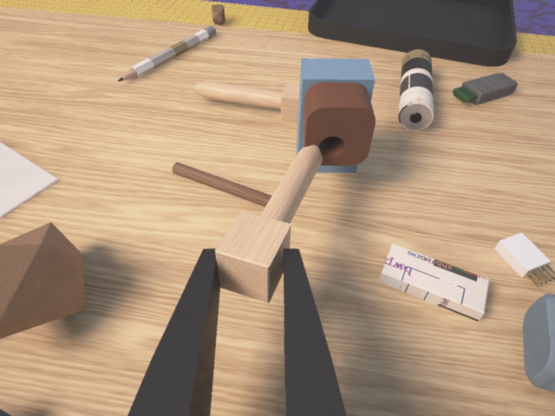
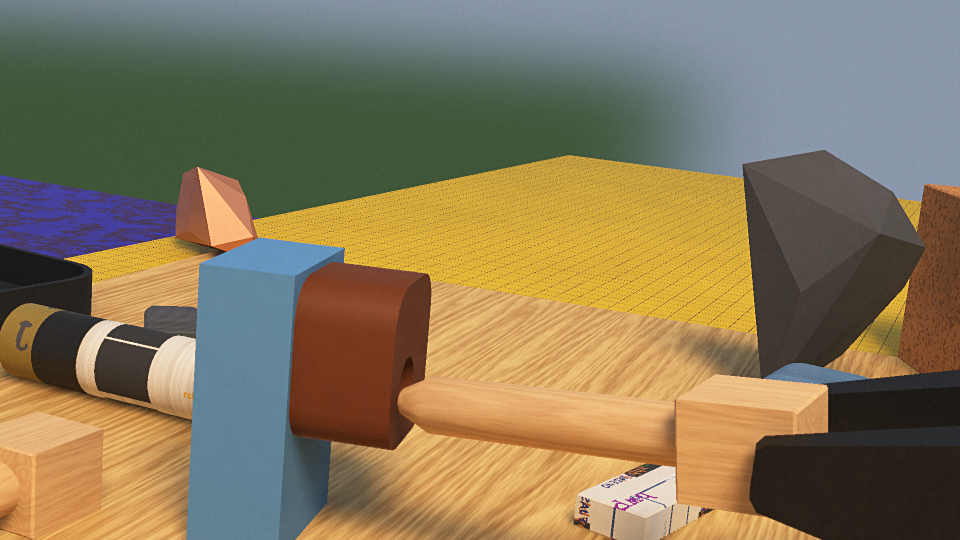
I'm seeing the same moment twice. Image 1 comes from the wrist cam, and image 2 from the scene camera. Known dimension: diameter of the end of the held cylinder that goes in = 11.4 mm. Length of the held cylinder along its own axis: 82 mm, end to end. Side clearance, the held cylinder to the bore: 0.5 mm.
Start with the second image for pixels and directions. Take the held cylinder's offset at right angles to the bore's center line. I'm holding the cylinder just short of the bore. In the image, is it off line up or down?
down
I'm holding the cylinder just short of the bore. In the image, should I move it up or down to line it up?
up
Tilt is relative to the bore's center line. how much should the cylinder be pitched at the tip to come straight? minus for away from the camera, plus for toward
+22°
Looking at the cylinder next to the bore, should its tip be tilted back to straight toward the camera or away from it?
Its tip should be tilted back toward the camera.
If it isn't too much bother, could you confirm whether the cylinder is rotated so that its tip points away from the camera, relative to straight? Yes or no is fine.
Yes
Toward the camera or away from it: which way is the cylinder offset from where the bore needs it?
Toward
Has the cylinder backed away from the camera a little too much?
No
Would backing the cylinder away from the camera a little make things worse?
No
